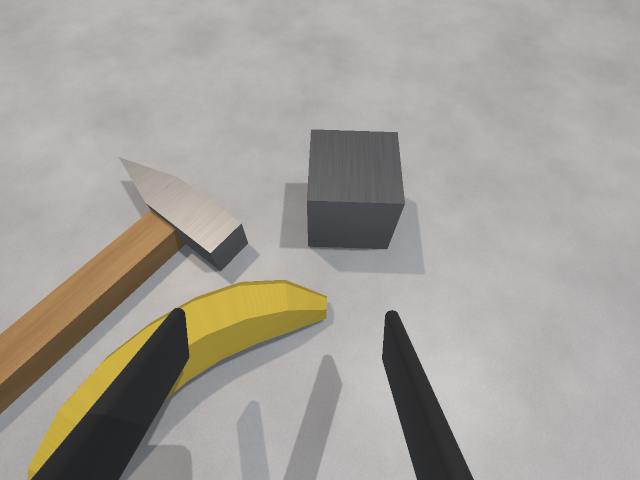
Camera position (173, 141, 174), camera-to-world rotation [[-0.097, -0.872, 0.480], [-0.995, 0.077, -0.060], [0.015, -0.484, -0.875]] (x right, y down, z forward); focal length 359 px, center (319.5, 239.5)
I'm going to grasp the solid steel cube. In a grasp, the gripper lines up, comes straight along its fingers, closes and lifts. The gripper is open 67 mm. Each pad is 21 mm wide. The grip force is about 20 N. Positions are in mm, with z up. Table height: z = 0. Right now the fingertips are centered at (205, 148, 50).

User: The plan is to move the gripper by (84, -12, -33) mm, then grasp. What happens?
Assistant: A finger hits the solid steel cube on the way in.
